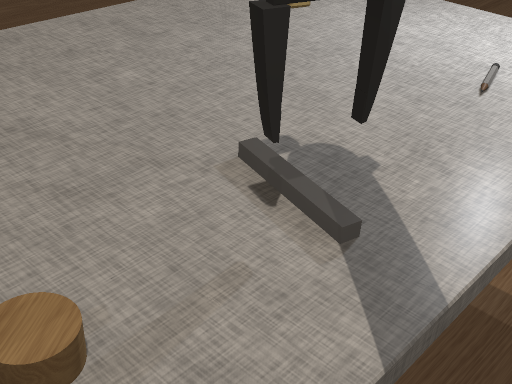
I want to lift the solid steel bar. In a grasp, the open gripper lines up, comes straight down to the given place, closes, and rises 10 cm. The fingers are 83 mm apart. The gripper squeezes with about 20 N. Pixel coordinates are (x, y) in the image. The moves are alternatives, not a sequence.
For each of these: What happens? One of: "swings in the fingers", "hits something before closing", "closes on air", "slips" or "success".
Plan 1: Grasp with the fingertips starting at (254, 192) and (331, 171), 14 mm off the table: success
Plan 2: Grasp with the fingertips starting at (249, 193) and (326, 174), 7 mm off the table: success
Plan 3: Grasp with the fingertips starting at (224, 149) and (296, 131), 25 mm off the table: closes on air
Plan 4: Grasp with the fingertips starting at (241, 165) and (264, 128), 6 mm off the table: slips
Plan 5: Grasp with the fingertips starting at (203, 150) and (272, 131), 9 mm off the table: closes on air
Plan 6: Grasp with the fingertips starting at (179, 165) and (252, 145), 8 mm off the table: hits something before closing
